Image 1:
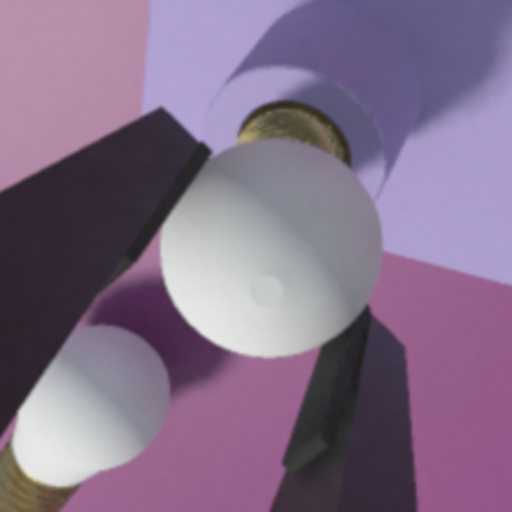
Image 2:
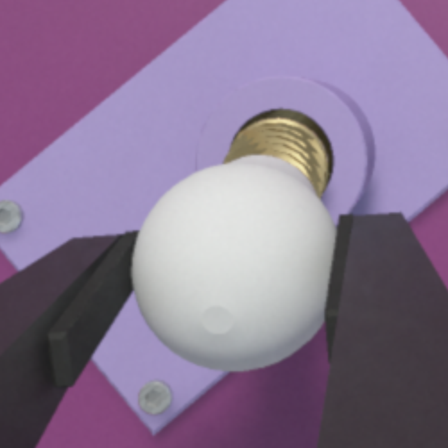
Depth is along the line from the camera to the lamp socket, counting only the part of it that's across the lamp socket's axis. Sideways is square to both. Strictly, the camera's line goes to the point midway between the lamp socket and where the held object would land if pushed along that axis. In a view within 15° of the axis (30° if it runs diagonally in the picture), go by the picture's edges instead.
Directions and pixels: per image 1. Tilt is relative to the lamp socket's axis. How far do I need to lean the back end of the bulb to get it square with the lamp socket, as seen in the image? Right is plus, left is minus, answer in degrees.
-7°
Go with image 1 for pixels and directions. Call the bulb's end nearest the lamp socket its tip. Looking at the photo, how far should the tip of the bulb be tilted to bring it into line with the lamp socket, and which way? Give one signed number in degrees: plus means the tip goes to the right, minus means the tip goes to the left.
7°
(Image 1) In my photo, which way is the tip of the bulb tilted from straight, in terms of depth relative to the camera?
Away from the camera
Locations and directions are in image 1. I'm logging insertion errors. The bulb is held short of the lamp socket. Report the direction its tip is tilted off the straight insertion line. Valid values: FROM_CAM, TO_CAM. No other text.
FROM_CAM
